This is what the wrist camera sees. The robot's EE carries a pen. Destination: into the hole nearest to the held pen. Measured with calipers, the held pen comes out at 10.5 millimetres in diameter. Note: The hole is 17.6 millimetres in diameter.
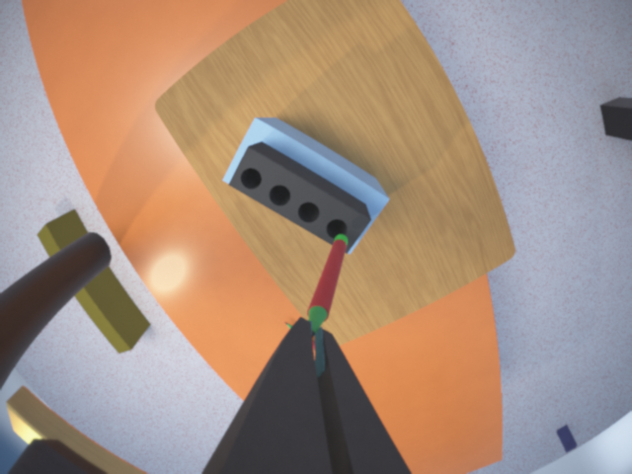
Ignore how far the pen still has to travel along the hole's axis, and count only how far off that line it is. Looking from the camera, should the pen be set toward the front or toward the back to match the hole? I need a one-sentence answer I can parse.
It should be set toward the front.
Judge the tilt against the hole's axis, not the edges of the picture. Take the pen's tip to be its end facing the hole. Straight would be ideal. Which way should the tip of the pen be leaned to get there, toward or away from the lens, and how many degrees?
Toward the lens, 4°
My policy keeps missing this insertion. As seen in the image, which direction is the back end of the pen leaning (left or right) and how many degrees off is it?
Left, 7 degrees
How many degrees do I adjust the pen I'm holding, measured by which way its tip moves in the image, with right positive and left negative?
-7°
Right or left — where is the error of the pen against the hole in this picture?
Right
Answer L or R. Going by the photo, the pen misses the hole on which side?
R
